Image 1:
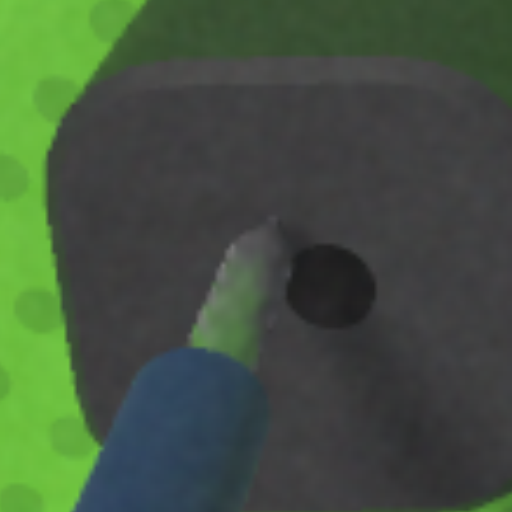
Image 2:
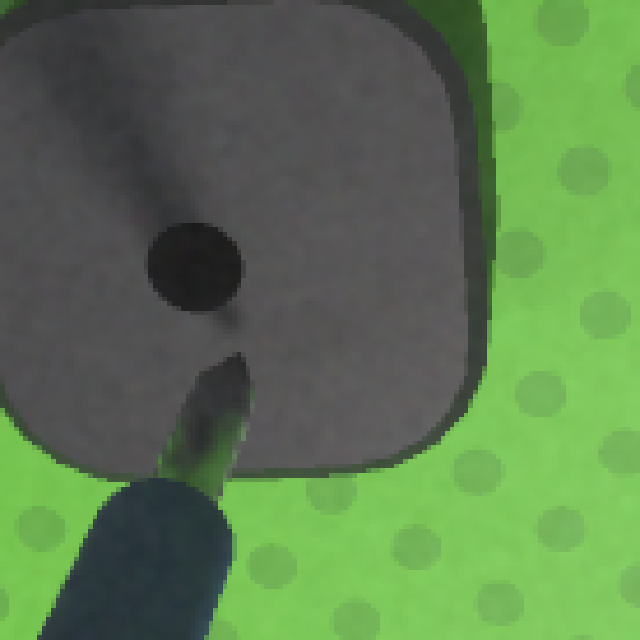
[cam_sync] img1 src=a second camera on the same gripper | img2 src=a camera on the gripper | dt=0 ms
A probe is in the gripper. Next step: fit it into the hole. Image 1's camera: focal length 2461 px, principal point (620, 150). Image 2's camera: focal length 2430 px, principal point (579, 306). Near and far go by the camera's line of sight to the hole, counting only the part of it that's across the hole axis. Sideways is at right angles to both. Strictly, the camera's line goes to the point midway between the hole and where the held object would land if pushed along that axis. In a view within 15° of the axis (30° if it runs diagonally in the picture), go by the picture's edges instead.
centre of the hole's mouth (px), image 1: (329, 287)
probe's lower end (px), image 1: (275, 221)
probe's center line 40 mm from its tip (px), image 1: (165, 495)
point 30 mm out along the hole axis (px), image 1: (244, 499)
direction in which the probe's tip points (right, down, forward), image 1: [0.03, -0.38, 0.92]
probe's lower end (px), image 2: (239, 357)
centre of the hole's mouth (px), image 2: (194, 267)
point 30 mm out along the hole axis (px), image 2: (128, 424)
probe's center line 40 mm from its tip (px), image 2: (129, 623)
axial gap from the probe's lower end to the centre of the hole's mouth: 2.1 mm
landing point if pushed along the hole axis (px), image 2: (242, 347)
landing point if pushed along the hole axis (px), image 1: (281, 209)
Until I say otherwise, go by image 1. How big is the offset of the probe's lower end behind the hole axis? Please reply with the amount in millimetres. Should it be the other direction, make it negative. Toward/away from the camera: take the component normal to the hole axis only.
-4.6
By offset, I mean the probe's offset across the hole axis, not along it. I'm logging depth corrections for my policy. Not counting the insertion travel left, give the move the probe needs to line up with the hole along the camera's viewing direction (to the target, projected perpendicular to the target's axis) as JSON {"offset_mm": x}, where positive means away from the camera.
{"offset_mm": 4.6}
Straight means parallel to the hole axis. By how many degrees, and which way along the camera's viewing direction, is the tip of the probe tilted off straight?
2.8° away from the camera
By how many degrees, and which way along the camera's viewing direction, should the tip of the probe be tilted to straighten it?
2.8° toward the camera
